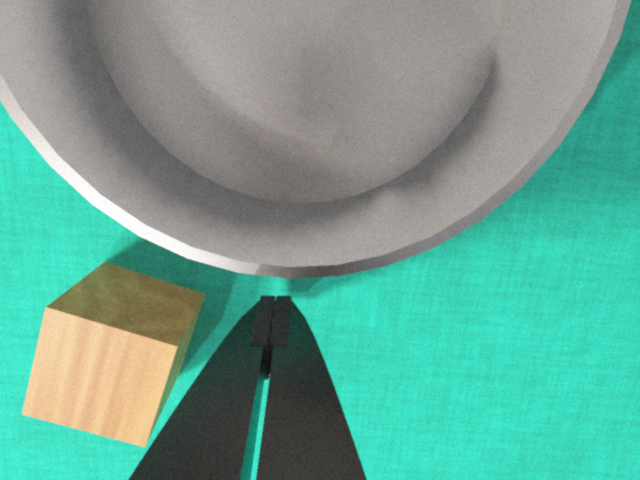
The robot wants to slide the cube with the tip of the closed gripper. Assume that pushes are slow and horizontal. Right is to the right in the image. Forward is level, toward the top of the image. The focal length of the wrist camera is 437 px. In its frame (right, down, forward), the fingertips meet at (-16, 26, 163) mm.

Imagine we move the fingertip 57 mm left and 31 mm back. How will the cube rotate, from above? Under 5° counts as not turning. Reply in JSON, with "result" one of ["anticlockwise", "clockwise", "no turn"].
{"result": "clockwise"}

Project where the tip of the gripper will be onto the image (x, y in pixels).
(132, 385)

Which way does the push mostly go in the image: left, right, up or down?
left

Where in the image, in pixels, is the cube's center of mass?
(123, 347)

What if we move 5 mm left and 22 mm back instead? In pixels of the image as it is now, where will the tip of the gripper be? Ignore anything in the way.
(265, 362)

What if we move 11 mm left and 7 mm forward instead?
(247, 294)

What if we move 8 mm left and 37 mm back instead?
(257, 396)
